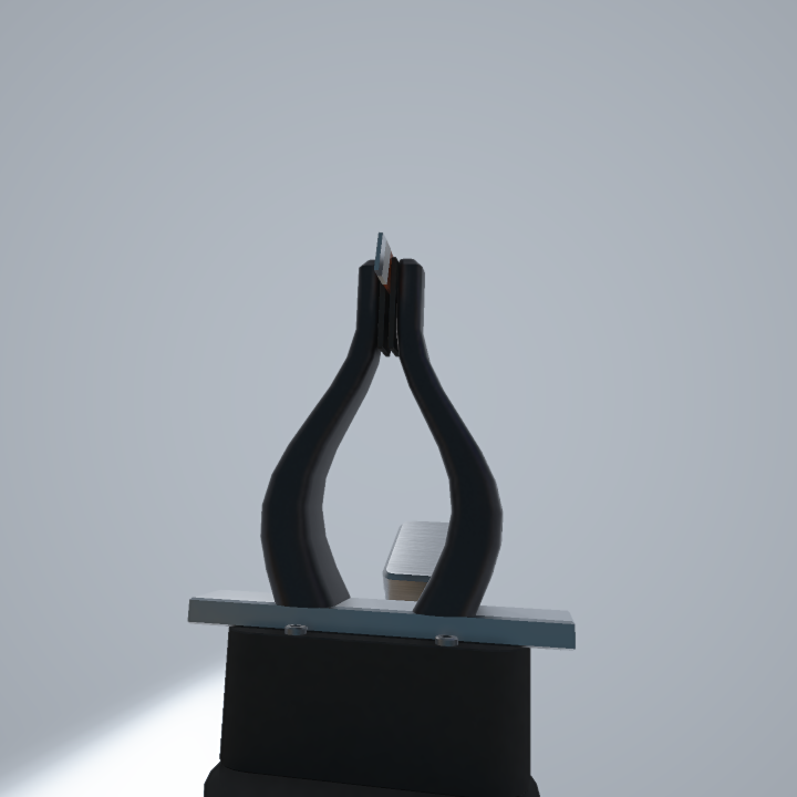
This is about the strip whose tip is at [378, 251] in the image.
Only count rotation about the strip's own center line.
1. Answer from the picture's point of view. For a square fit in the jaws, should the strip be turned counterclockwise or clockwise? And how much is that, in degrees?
4° counterclockwise
